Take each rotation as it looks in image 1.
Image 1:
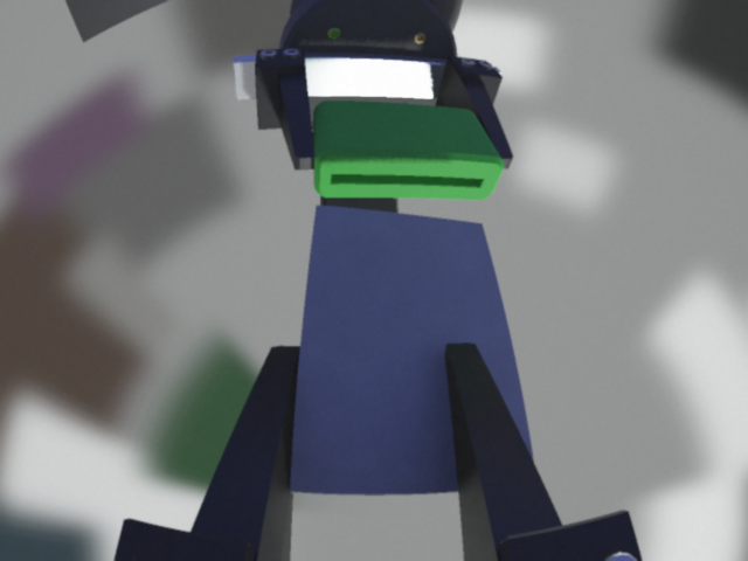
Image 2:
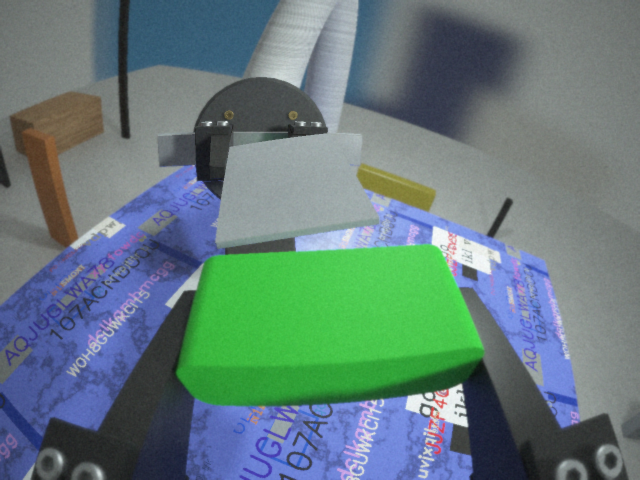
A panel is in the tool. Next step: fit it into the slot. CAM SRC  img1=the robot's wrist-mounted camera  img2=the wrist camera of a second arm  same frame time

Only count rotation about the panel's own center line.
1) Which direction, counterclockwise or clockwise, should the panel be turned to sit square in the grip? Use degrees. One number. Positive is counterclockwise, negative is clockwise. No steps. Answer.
9
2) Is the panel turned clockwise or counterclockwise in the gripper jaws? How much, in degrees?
Clockwise, 9 deg
